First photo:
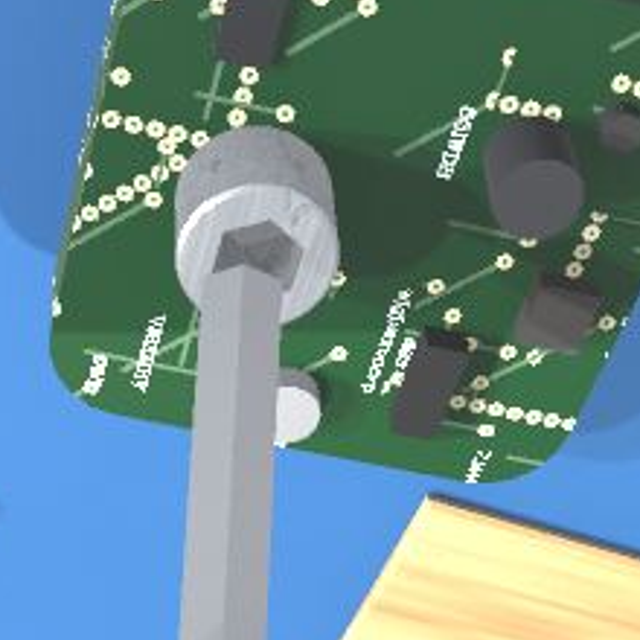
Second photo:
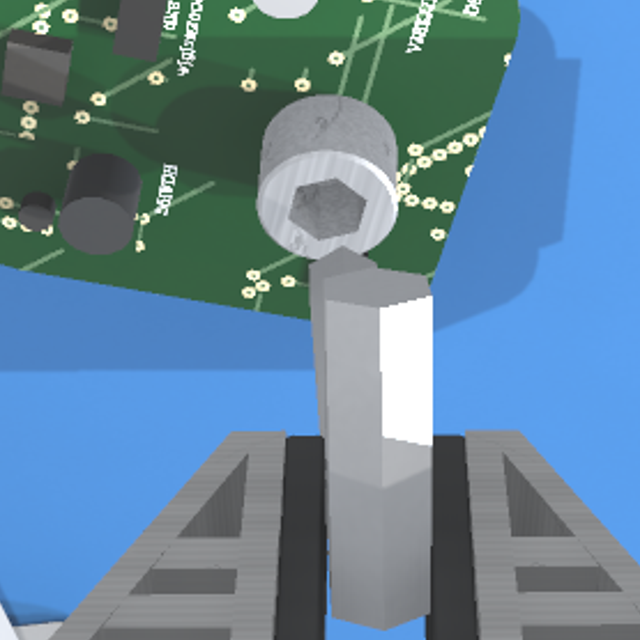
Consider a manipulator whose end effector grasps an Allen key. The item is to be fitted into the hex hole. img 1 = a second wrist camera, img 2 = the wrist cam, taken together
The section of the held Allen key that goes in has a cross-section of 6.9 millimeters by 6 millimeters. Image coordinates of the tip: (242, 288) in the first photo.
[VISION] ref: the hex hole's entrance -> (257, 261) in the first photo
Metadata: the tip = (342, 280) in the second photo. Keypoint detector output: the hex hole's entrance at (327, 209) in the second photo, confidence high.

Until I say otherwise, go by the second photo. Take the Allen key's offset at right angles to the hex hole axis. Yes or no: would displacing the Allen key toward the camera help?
Yes
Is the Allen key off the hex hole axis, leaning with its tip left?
yes
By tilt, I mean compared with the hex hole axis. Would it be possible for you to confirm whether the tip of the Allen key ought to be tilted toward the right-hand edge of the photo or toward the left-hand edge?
It ought to be tilted toward the right-hand edge.
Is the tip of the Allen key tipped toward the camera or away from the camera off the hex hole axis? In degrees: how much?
22° away
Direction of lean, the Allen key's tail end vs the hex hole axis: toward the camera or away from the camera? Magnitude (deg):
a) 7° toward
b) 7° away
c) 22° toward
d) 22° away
c
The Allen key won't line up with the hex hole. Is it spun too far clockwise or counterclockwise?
It's spun 13° too far counterclockwise.
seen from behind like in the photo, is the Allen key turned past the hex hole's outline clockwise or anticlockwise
anticlockwise
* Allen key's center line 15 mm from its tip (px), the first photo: (232, 461)
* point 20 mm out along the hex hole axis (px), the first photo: (267, 415)
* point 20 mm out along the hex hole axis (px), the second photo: (321, 361)
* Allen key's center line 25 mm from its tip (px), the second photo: (358, 393)
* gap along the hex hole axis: 7.3 mm
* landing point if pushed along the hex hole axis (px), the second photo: (344, 228)
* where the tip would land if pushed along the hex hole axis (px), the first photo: (239, 235)
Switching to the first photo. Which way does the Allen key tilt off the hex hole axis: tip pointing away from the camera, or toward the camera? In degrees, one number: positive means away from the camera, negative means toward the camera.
-21
